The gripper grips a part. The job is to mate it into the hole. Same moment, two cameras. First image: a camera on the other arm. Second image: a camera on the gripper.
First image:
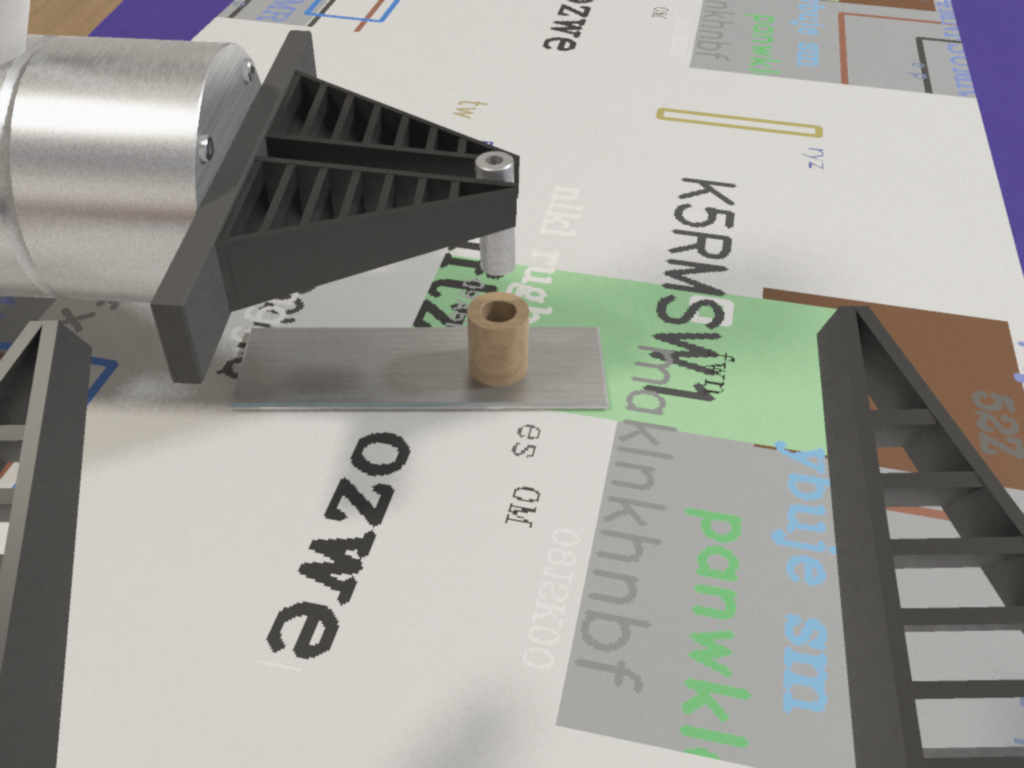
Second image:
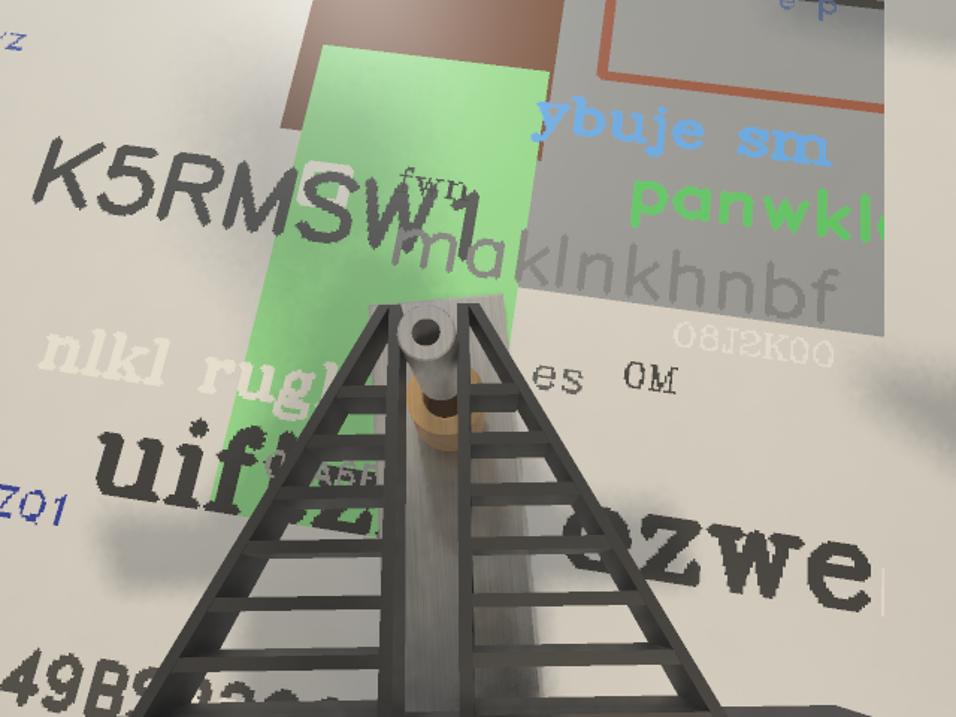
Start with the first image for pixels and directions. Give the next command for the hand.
It's lined up and straight, so guide it straight in.
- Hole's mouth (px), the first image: [498, 310]
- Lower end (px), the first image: [498, 265]
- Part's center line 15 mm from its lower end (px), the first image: [496, 209]
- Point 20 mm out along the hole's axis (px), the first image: [498, 242]
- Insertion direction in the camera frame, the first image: [-0.01, 0.73, 0.68]
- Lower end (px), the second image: [441, 377]
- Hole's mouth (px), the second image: [445, 395]
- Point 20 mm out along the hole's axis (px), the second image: [438, 366]
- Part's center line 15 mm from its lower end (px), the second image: [433, 355]
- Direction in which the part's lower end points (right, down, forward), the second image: [0.03, 0.25, 0.97]
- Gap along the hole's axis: 1.3 cm
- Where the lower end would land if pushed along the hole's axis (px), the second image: [445, 396]
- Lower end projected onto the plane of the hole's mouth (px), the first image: [498, 310]
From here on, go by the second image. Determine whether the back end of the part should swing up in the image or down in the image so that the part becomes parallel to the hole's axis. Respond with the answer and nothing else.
Up
